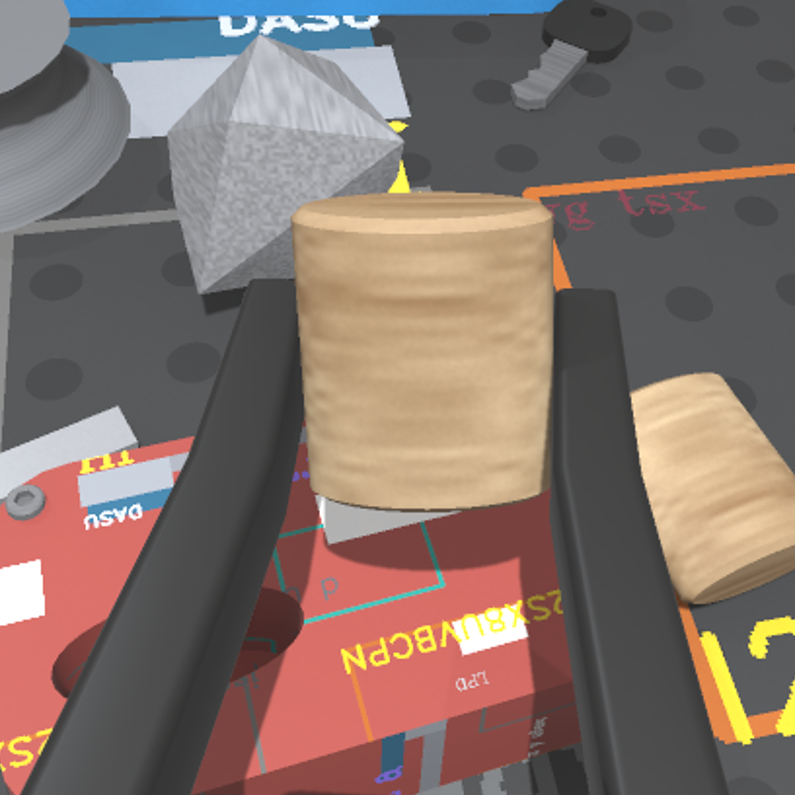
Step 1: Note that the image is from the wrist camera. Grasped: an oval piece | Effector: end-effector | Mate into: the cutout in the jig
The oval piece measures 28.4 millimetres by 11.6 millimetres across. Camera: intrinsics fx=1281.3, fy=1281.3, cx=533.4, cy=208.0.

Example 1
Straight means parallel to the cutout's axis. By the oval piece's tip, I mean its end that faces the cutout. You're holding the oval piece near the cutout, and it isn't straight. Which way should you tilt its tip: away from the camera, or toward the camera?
away

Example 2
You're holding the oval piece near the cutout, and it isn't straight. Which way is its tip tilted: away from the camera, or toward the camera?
toward

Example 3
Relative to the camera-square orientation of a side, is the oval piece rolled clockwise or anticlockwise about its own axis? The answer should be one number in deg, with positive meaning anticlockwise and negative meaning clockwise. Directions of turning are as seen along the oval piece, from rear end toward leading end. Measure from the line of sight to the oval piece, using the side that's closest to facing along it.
-5

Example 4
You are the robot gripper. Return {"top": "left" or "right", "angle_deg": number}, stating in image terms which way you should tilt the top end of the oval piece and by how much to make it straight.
{"top": "right", "angle_deg": 2}

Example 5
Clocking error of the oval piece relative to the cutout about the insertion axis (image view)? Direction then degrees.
CW 21 deg

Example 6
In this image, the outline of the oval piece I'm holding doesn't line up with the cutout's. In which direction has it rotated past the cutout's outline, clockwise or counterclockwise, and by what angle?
Clockwise, 21°.

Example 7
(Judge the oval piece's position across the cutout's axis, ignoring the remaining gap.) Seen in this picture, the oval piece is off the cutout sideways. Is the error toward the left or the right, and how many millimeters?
Toward the right, 31 mm

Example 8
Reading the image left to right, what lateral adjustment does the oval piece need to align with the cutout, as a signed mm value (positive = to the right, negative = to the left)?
-31 mm

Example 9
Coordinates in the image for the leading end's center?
(432, 491)

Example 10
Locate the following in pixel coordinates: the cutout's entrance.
(181, 644)

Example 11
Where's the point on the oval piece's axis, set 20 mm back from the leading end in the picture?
(426, 333)

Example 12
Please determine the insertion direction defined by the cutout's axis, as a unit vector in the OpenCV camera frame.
[-0.10, 0.73, 0.67]

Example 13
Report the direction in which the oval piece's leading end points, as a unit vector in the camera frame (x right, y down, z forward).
[0.01, 0.95, 0.32]

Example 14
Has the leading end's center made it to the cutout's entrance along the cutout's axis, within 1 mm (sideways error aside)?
No

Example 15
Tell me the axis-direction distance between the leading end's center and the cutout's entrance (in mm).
28 mm

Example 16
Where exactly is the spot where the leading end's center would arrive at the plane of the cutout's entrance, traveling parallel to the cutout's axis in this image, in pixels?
(422, 615)

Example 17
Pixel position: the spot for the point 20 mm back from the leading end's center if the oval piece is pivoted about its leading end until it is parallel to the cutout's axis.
(440, 380)

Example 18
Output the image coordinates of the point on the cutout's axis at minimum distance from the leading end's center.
(159, 518)
